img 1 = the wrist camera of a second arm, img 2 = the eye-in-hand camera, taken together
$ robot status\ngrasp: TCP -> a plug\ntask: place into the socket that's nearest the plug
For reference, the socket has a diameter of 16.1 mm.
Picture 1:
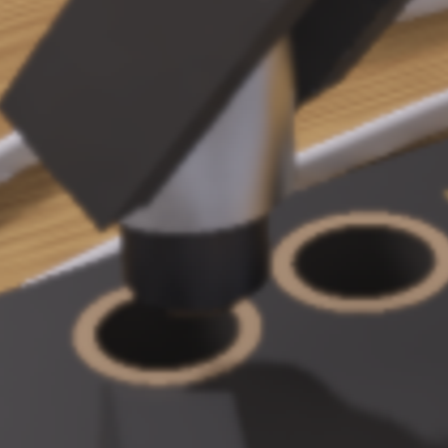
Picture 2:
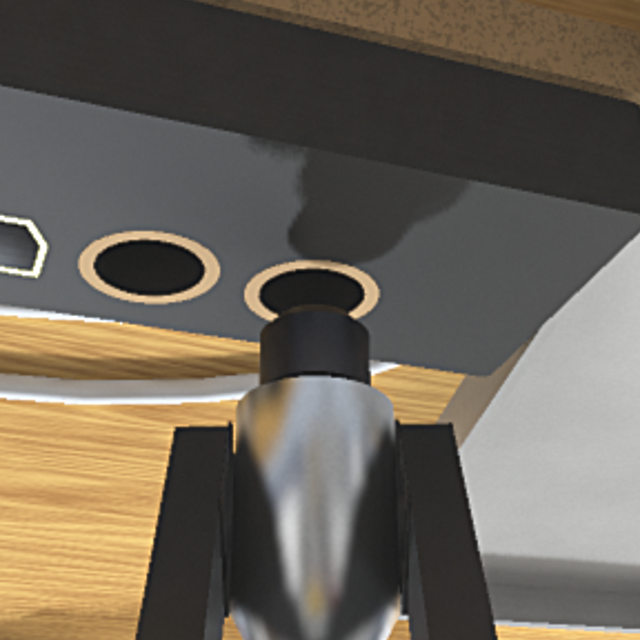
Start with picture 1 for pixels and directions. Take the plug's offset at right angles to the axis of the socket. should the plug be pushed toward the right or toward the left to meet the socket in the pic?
toward the left

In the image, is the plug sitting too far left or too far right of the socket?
Right

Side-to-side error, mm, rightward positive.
3.6 mm

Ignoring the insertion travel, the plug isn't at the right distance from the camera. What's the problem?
It's too close to the camera.
